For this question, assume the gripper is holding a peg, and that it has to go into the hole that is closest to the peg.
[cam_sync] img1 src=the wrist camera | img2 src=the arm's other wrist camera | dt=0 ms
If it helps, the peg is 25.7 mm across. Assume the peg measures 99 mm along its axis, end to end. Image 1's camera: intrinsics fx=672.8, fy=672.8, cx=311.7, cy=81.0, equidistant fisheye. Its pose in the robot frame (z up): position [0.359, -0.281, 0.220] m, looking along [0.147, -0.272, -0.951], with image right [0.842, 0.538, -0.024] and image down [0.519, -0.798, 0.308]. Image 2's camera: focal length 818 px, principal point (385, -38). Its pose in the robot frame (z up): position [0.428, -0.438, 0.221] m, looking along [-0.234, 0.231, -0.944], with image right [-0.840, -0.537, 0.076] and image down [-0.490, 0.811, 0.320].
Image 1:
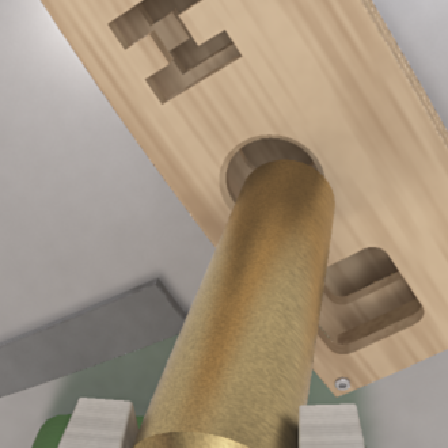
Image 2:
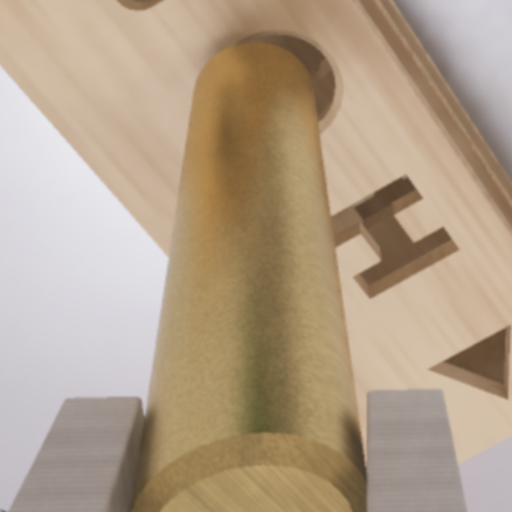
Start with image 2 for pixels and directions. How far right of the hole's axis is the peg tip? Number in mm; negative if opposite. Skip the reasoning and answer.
-5.1
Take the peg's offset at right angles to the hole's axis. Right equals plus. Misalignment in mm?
-5.1 mm
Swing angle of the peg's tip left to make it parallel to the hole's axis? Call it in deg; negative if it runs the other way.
-4
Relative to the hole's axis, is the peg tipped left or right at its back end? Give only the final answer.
Right
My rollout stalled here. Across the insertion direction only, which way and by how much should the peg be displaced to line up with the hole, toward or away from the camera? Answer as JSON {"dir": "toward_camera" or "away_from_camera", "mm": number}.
{"dir": "away_from_camera", "mm": 1.5}
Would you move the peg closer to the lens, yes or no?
No
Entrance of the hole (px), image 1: (271, 184)
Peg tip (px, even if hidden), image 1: (288, 199)
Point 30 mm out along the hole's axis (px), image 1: (262, 240)
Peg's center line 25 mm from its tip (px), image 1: (274, 247)
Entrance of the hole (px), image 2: (277, 90)
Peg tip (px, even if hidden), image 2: (254, 92)
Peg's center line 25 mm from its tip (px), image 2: (253, 155)
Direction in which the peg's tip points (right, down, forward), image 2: [-0.15, -0.33, 0.93]
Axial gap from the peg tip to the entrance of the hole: 4.8 mm
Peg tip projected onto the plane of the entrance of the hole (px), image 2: (255, 82)
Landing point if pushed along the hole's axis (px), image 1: (289, 191)
